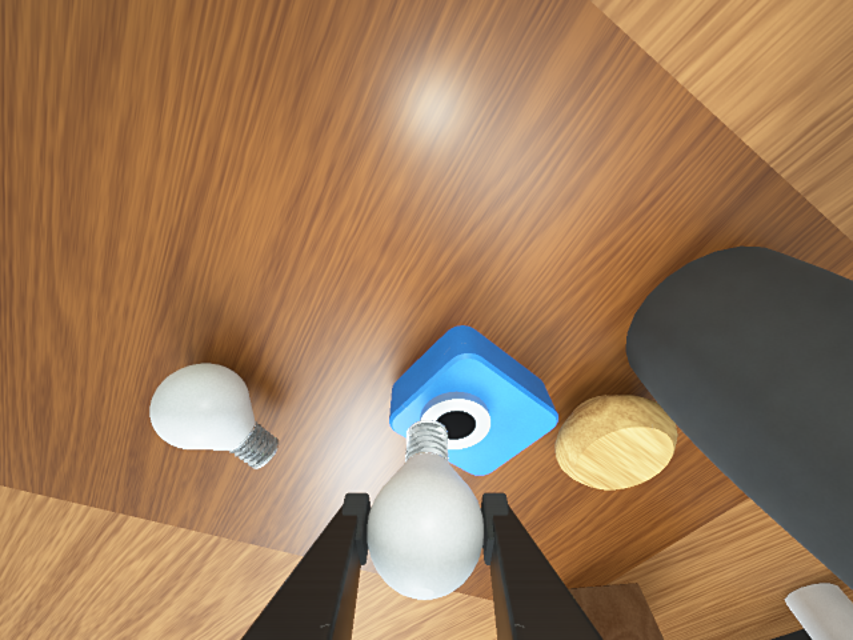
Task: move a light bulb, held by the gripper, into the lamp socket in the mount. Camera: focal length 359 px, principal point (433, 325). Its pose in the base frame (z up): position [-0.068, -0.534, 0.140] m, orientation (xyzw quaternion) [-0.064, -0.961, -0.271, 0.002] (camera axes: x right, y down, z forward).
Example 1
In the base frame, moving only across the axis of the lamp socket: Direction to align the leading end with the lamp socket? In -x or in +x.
-x
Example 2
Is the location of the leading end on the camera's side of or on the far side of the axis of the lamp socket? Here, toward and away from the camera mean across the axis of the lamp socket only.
camera's side
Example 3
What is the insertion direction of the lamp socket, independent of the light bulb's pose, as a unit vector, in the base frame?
[0.00, 0.00, -1.00]
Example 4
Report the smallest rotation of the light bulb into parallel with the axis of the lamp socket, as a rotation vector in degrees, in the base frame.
[0, -2, 0]
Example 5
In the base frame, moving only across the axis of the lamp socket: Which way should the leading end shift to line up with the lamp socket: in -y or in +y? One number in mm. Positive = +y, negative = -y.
6.7
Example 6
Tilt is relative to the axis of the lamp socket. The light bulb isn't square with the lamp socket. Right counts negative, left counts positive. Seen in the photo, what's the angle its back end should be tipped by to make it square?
-2.2°
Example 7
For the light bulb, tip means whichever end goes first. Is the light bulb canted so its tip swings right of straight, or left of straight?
Right
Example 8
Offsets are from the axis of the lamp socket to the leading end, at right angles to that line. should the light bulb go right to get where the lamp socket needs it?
yes
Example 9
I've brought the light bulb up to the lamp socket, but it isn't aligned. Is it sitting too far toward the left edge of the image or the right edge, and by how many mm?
The left edge, 12.2 mm
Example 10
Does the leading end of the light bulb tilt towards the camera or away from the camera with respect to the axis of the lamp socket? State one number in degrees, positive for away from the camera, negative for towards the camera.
0.2
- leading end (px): (427, 433)
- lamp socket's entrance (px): (455, 425)
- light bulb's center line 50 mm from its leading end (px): (424, 565)
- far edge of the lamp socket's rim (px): (456, 439)
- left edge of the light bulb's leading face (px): (408, 433)
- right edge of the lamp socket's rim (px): (476, 424)
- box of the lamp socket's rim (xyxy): [434, 410, 476, 440]
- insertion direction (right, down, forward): [-0.04, -0.52, 0.85]
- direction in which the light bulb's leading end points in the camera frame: [0.00, -0.52, 0.85]
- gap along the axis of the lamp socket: 8.5 mm
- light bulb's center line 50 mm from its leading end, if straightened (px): (431, 565)
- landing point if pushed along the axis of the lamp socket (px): (426, 417)
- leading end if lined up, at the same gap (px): (457, 440)
